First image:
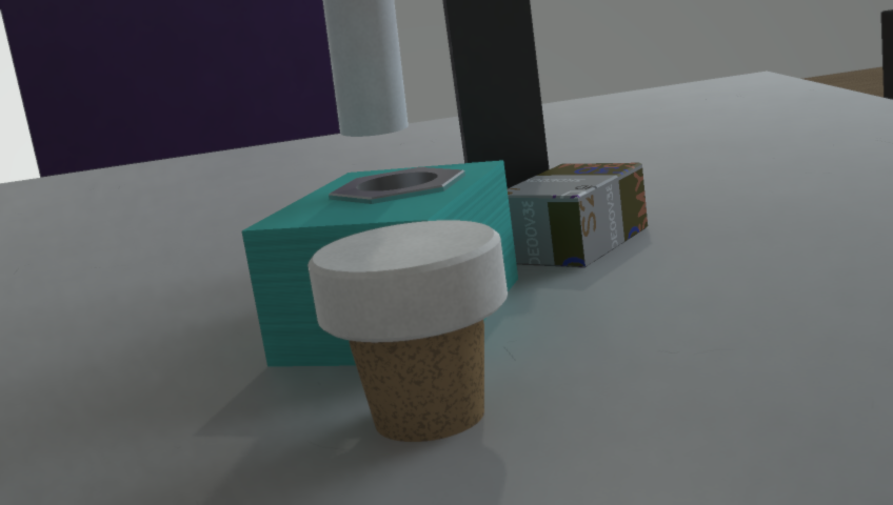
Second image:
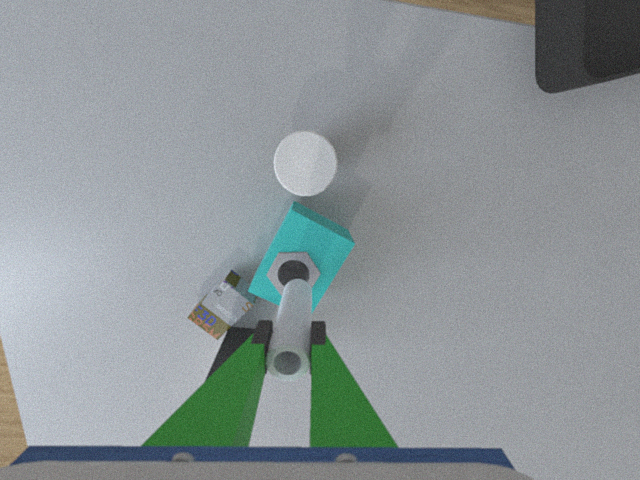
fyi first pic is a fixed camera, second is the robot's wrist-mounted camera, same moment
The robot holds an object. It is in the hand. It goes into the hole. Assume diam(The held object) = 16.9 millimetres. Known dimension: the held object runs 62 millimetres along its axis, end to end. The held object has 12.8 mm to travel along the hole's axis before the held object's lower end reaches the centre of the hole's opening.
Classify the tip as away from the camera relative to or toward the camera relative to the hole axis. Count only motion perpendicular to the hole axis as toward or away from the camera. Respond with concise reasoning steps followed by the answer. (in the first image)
The first image: tip at [374, 129], hole at [397, 181]
The second image: tip at [297, 292], hole at [293, 274]
Let g be the gap along the axis, d the offset away from the first image's camera, and s the offset to the right in the first image
s ≈ -3.6 mm
In the first image it looks 13.6 mm out along the axis: 0.98 g + 0.18 d = 13.6
In the second image it looks 10.0 mm out along the axis: 0.42 g + 0.91 d + 0.02 s = 10.0
Solving: g = 12.9 mm, d = 5.1 mm
So: away

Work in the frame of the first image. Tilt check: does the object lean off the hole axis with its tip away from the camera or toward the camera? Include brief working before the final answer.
If it were straight, the object would be seen about 82° from end-on
It's seen about 80° from end-on
Its back end leans 82 - 80 = 2° toward the camera, so its tip points away from the camera
So: away

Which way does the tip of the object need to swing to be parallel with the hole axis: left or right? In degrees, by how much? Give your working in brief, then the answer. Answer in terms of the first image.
Tip at [374, 129]
30 mm back along its center line: [359, 6]
If it were straight, that would be at [355, 6]
The difference has a component of 4.1 px right
At about 4.17 px/mm, that's 4.1 / 4.17 = 1.0 mm
Its back end leans asin(1.0 / 30) = 2° that way, so its tip points left
So: right, 2 deg

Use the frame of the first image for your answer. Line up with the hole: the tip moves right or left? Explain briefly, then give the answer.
Tip at [374, 129], hole at [397, 181]
Gap along the axis ≈ 12.8 mm
Pushed straight in, it lands at [382, 179]
Its miss has a component of 14.5 px left
Scale that way ≈ 4.03 px/mm
Offset = 14.5 / 4.03 = 3.6 mm
So: right
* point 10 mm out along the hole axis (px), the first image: [391, 141]
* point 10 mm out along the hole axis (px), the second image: [292, 281]
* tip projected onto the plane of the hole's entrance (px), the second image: [298, 282]

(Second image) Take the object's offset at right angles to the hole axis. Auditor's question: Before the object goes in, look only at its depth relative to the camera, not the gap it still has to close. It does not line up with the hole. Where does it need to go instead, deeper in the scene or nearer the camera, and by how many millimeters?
Nearer the camera, 5.1 mm

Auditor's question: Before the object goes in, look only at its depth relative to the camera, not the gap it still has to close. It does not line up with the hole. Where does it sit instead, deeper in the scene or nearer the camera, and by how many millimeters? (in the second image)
Deeper in the scene, 5.1 mm

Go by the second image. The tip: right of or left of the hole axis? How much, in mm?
right, 3.6 mm

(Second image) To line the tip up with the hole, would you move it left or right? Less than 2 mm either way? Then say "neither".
left

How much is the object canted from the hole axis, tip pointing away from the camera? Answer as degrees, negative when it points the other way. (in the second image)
+3
